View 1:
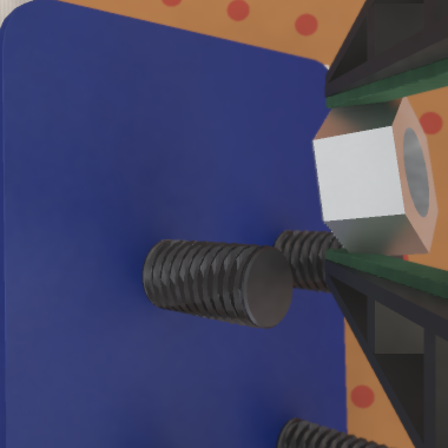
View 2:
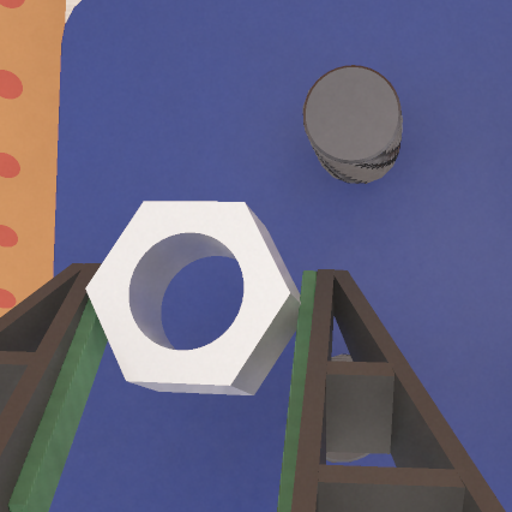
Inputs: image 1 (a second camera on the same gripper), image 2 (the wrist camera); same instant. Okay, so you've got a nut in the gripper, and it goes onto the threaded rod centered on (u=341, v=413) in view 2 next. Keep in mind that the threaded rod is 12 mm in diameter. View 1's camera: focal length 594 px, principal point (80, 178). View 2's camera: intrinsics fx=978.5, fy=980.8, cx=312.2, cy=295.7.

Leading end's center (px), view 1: (340, 182)
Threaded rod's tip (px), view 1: (270, 287)
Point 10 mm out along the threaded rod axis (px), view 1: (338, 296)
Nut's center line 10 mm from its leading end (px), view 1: (415, 172)
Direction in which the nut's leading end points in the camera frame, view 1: [-0.74, 0.14, 0.65]
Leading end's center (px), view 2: (213, 309)
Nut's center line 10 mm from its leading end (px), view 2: (186, 291)
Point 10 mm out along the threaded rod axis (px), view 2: (336, 424)
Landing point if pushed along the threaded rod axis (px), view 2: (219, 308)
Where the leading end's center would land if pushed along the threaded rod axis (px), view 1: (314, 182)
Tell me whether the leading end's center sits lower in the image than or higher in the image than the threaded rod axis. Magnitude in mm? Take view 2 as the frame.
Higher, 12.1 mm
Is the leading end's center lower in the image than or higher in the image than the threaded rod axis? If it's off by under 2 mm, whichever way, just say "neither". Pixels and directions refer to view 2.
Higher
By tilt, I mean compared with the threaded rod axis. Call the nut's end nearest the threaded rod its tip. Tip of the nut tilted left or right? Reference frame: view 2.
Right
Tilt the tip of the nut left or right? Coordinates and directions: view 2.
Left
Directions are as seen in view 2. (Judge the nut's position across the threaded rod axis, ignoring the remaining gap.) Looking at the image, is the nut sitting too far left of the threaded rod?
Yes
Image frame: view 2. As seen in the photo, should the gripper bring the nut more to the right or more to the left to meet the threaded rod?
It should bring it more to the right.
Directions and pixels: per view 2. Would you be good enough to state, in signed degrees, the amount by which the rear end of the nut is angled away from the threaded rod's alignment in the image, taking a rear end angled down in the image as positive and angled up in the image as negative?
-11.4°
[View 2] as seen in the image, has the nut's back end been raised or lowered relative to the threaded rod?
it's been raised.
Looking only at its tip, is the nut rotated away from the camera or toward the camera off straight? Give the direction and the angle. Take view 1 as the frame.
Toward the camera, 10.7°
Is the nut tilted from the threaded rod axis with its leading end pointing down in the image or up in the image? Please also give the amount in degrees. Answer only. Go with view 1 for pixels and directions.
Down, 7.1°
